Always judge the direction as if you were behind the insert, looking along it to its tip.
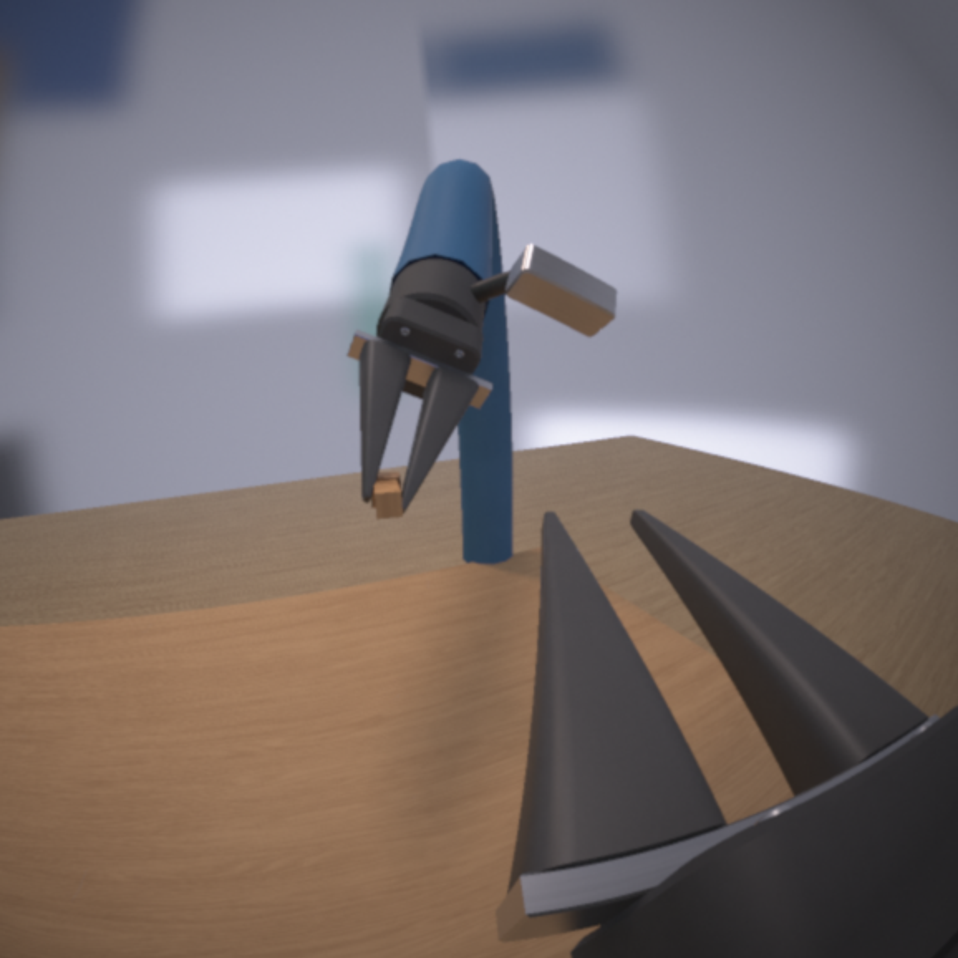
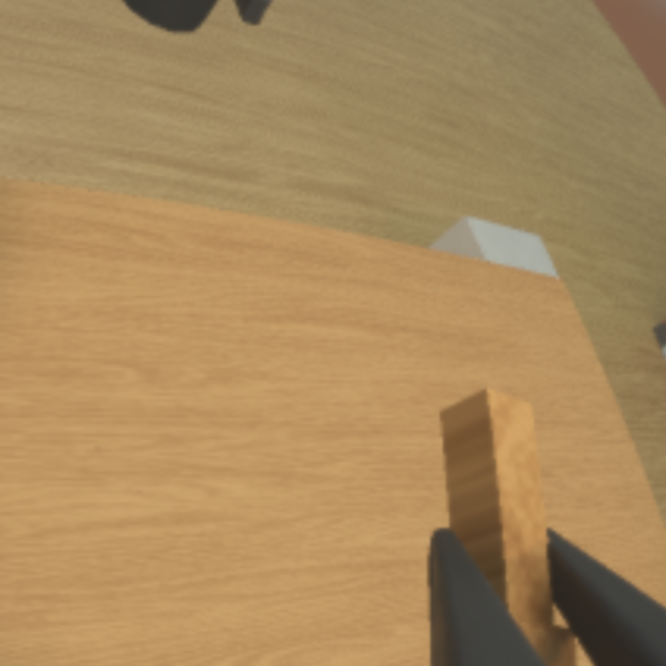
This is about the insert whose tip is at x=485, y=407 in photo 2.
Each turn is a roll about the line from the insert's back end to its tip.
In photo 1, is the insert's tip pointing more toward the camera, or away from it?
toward
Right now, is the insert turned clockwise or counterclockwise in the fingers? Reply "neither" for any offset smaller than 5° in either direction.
clockwise
